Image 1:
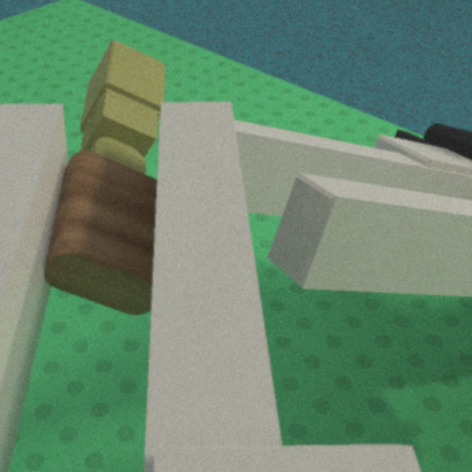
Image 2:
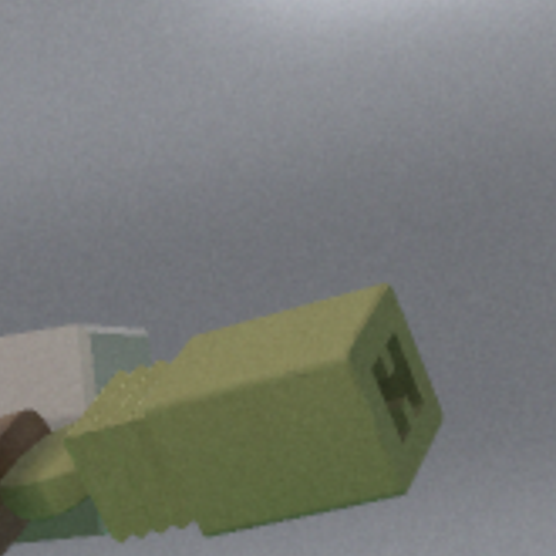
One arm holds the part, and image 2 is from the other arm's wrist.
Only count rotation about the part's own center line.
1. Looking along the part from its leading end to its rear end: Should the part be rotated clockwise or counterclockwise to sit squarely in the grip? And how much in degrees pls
Clockwise, 29.0°
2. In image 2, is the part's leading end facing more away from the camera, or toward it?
Toward
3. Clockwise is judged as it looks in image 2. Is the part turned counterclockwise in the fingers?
Yes
